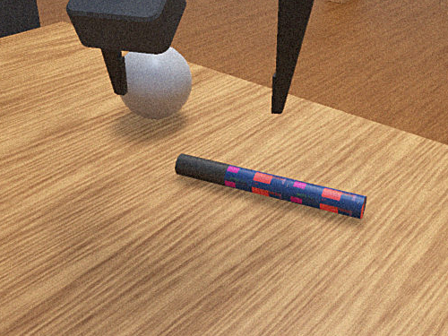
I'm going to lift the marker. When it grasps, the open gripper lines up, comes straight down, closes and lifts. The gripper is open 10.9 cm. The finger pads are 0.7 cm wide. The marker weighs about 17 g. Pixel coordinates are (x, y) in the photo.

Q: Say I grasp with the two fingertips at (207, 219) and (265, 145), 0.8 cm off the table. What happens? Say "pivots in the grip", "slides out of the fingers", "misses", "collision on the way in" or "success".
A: success
